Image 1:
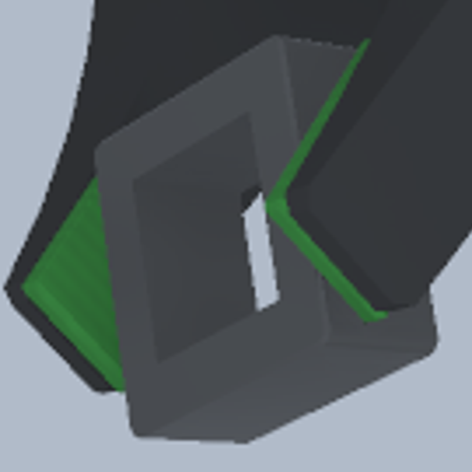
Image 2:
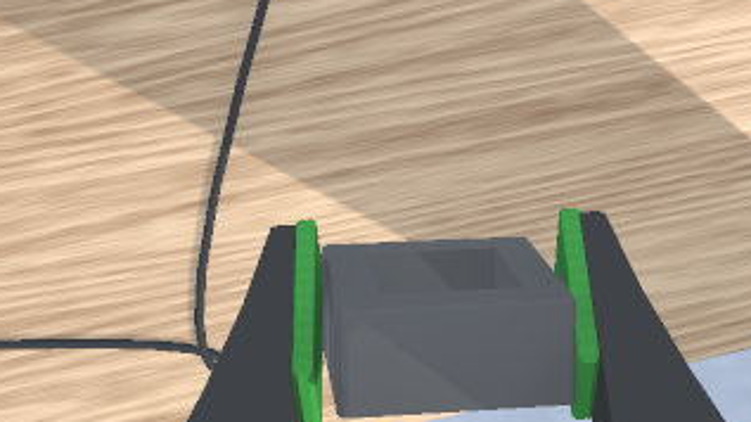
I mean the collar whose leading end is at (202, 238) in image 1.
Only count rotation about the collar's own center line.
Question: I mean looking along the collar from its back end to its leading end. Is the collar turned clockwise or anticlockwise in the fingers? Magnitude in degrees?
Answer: 7° clockwise
